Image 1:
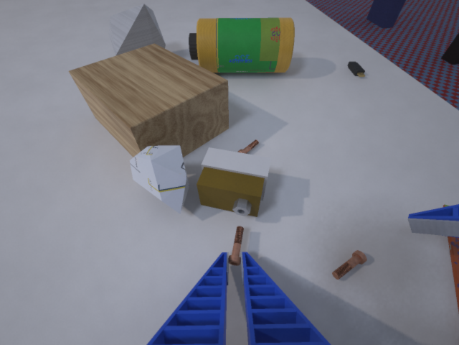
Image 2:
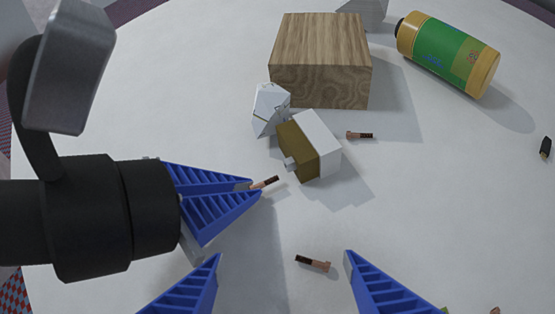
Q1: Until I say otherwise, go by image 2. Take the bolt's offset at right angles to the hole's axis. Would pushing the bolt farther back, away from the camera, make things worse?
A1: Yes

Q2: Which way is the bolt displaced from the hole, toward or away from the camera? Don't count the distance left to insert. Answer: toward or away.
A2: away

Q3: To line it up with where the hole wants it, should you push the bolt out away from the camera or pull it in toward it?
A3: Pull in

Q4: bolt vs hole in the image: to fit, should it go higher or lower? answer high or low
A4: high
